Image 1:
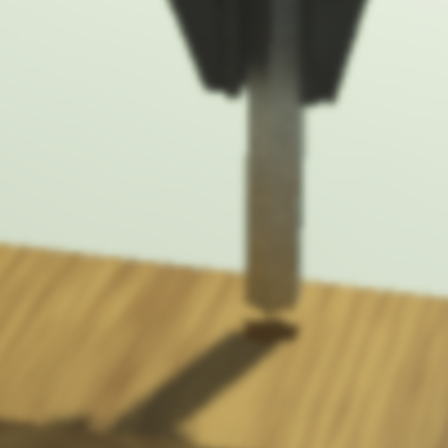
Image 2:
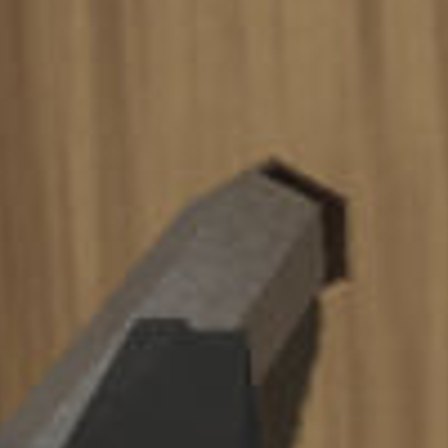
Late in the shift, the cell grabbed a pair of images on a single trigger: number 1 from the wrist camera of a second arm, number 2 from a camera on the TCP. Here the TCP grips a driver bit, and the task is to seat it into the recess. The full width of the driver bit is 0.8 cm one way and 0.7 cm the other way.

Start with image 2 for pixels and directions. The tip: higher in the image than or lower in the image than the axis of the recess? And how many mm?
higher, 0.9 mm
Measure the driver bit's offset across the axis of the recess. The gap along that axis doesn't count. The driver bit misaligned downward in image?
No
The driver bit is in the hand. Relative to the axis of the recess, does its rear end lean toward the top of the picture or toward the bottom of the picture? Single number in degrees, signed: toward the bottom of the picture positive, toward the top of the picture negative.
+10
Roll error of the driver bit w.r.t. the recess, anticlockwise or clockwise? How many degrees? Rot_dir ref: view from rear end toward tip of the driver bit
0°
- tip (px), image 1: (272, 300)
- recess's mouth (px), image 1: (269, 330)
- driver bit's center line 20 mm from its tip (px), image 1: (275, 168)
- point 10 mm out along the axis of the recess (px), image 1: (272, 260)
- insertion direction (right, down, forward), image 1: [-0.01, 0.91, 0.42]
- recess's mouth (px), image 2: (276, 242)
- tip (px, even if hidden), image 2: (258, 238)
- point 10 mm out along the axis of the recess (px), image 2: (228, 274)
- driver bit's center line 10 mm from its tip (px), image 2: (210, 303)
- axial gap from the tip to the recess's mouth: 3.9 mm
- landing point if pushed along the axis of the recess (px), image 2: (276, 227)
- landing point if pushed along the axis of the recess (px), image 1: (270, 327)
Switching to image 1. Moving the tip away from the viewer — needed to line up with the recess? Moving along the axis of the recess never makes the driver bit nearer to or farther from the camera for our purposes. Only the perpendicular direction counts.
no
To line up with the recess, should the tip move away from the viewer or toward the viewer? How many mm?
toward, 0.8 mm
